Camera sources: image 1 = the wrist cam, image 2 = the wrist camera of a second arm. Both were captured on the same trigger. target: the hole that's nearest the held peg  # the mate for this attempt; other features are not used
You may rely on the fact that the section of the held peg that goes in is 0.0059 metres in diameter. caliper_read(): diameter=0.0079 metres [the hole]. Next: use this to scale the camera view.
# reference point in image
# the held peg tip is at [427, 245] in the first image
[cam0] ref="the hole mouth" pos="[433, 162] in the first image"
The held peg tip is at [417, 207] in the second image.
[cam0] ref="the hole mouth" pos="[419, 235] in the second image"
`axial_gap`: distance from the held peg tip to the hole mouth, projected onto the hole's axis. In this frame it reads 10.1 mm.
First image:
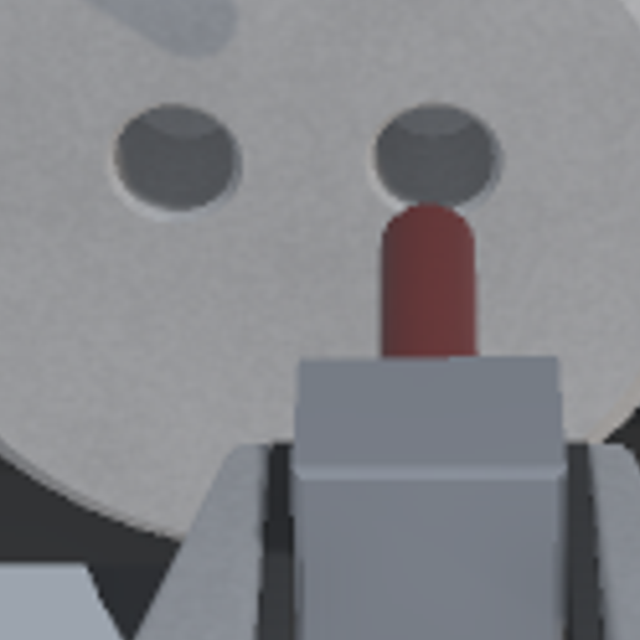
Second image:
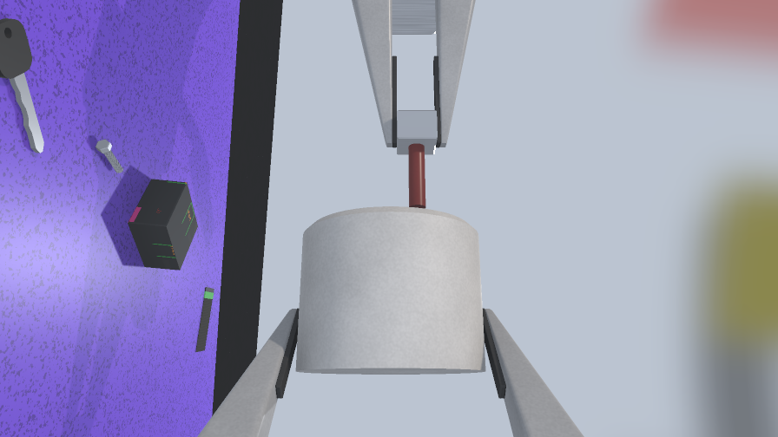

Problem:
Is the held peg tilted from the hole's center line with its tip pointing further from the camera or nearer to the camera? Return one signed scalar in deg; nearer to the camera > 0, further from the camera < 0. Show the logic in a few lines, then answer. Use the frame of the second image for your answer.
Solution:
Tip at [417, 207]
30 mm back along its center line: [416, 129]
If it were straight, that would be at [416, 129]
The difference has a component of 0.0 px further from the camera
At about 1.29 px/mm, that's 0.0 / 1.29 = 0.0 mm
Its rear end leans asin(0.0 / 30) = 0° that way
Answer: 0

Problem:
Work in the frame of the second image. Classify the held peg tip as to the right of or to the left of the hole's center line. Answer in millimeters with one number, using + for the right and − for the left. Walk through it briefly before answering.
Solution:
Tip at [417, 207], hole at [419, 235]
Gap along the axis ≈ 10.1 mm
Pushed straight in, it lands at [417, 235]
Its miss has a component of 1.2 px to the left
Scale that way ≈ 2.94 px/mm
Offset = 1.2 / 2.94 = 0.4 mm
Answer: -0.4
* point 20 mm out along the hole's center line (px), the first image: [435, 329]
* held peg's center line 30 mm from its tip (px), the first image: [429, 535]
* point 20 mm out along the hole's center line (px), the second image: [418, 181]
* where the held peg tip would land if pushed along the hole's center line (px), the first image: [427, 164]
